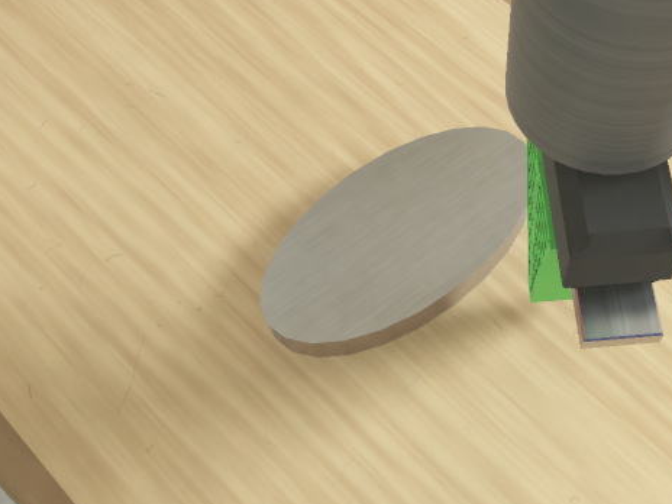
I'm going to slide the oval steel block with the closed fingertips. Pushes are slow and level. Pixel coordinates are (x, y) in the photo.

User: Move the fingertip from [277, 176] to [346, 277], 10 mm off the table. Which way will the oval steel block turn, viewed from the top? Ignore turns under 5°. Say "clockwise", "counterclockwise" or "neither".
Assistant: counterclockwise
